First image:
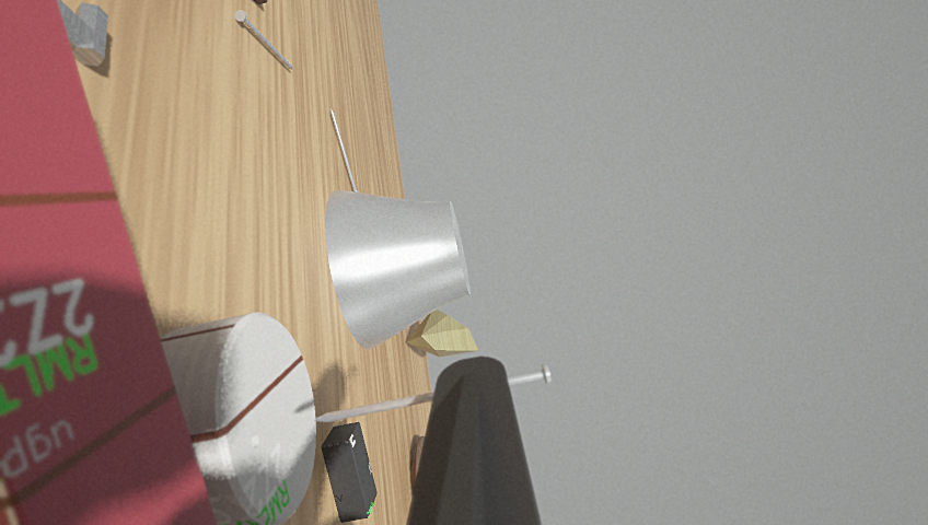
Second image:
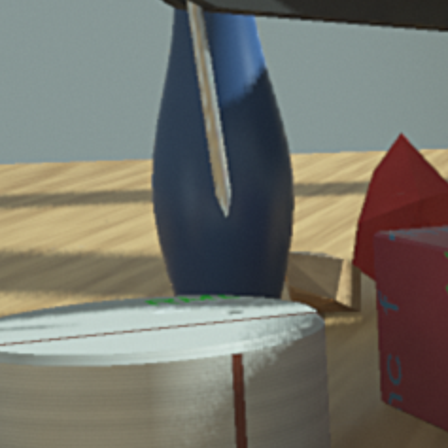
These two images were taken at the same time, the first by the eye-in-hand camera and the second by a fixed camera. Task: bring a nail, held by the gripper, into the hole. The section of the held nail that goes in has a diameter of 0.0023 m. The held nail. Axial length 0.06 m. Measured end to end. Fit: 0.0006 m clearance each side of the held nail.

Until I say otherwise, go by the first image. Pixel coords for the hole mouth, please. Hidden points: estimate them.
(255, 440)

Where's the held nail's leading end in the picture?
(314, 420)

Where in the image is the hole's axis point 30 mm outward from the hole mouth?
(371, 418)

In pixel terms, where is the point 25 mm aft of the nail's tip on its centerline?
(413, 400)

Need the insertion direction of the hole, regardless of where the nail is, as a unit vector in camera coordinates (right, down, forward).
[-0.98, 0.20, 0.06]

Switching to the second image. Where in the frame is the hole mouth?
(233, 312)

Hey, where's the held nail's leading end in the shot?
(226, 215)

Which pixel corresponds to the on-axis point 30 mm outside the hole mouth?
(222, 121)

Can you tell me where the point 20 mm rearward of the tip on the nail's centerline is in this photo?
(207, 88)

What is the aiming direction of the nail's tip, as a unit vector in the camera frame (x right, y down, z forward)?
[0.14, 0.99, 0.09]

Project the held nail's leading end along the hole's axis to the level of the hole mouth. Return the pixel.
(231, 314)

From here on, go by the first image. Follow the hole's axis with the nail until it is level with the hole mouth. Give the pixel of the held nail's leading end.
(254, 431)

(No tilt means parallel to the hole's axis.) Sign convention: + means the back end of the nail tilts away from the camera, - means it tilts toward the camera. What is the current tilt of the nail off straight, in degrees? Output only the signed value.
+6

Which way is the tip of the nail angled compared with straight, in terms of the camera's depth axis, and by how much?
Toward the camera, 6°

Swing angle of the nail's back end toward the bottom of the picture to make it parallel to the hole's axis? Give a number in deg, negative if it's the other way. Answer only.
1

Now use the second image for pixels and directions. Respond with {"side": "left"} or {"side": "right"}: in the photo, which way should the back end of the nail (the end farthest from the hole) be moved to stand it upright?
{"side": "right"}
